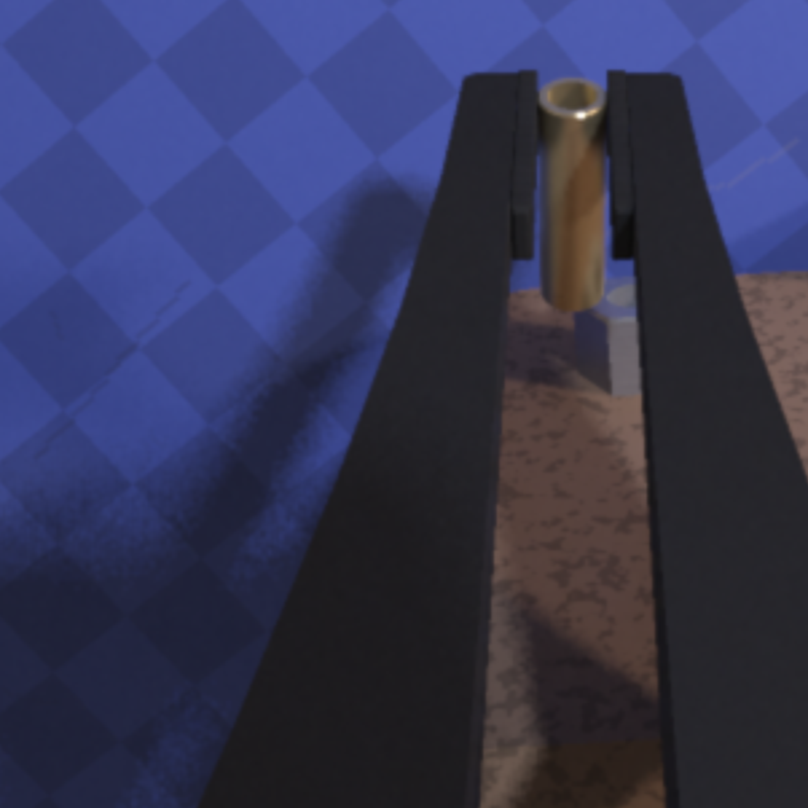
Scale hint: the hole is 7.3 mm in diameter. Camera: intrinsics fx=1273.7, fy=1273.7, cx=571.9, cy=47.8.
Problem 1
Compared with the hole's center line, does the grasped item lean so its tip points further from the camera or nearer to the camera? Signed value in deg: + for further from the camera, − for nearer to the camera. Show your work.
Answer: If it were straight, the grasped item would be seen about 70° from end-on
It's seen about 48° from end-on
Its back end leans 70 - 48 = 22° nearer to the camera, so its tip points further from the camera
Final answer: 22
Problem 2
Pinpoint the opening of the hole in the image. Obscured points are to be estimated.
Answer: (640, 295)
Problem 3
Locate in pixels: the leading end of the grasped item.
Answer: (572, 289)
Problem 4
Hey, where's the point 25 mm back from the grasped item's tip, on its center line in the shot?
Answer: (572, 97)
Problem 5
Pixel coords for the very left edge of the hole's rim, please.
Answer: (607, 297)
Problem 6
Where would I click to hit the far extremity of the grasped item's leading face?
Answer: (572, 268)
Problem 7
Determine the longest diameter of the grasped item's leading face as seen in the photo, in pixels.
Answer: 64 px
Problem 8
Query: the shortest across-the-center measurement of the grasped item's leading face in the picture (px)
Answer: 43 px
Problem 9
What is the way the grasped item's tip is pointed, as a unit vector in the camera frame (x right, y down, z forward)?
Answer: [0.00, 0.86, 0.52]
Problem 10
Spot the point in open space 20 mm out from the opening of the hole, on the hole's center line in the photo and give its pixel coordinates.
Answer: (627, 117)
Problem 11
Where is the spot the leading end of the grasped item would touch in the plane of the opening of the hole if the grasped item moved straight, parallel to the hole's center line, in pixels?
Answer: (573, 302)
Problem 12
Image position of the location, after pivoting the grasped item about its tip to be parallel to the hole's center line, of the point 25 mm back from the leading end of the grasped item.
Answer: (554, 64)
